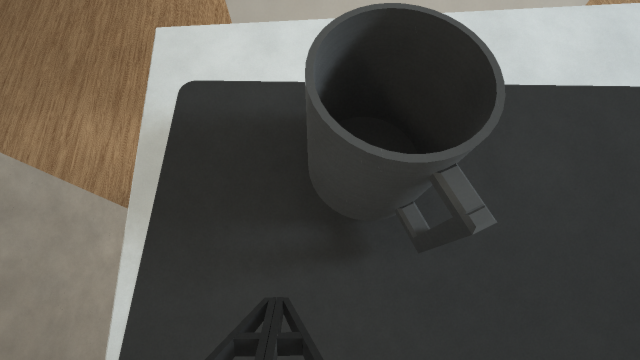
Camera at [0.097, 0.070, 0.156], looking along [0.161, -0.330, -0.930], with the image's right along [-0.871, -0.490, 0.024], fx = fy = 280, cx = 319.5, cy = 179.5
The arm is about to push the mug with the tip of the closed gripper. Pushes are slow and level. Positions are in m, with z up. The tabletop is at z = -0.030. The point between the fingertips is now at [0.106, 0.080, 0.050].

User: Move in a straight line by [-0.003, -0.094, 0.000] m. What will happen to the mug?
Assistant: It slides along with almost no turn.
